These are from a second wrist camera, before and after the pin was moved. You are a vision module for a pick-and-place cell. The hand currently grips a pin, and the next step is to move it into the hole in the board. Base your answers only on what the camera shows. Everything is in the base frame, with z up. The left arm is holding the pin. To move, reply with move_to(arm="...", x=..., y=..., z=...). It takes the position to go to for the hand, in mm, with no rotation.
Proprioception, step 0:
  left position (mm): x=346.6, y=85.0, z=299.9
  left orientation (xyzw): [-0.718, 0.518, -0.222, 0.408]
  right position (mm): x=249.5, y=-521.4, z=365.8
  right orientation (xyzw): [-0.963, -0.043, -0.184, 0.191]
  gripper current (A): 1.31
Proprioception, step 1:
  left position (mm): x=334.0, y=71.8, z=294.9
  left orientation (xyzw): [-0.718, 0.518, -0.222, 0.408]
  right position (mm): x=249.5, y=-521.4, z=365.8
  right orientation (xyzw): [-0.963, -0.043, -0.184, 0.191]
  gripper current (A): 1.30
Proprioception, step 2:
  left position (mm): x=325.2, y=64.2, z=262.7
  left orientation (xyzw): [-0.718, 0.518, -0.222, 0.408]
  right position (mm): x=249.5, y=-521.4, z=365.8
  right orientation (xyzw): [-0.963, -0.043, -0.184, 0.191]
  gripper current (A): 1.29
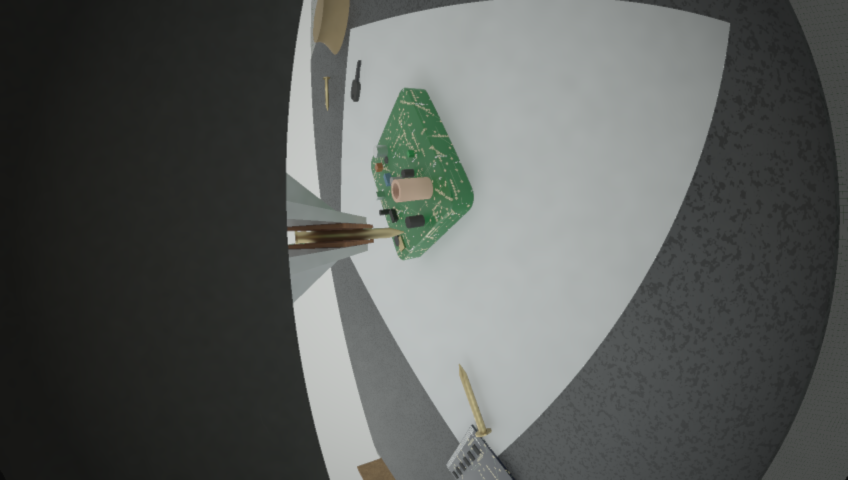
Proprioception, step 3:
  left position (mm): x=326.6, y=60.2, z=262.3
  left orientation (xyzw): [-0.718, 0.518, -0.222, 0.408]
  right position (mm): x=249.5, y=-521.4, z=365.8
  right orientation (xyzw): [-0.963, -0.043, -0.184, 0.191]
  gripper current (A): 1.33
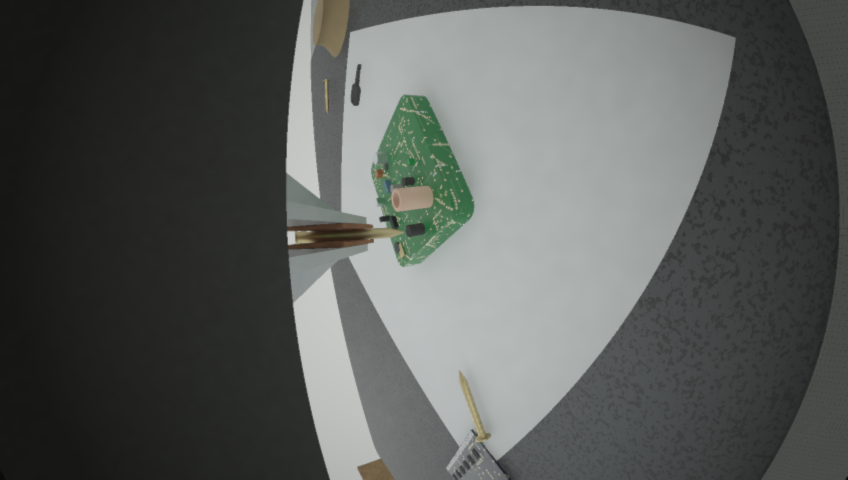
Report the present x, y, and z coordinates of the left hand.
x=326.6, y=60.2, z=262.3
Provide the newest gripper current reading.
1.33 A
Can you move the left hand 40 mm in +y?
move_to(arm="left", x=326.6, y=100.2, z=262.3)
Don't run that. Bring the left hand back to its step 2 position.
move_to(arm="left", x=325.2, y=64.2, z=262.7)
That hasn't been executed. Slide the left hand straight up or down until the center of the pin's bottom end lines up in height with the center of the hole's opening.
move_to(arm="left", x=326.6, y=60.2, z=259.8)
